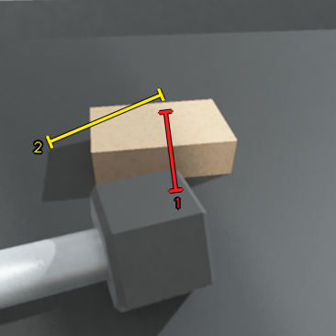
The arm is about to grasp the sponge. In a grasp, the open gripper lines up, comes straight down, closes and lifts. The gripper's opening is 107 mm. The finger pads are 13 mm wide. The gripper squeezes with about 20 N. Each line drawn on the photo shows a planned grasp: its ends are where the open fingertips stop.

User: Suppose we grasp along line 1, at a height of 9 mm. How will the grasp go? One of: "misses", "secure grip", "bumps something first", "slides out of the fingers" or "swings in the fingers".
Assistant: secure grip
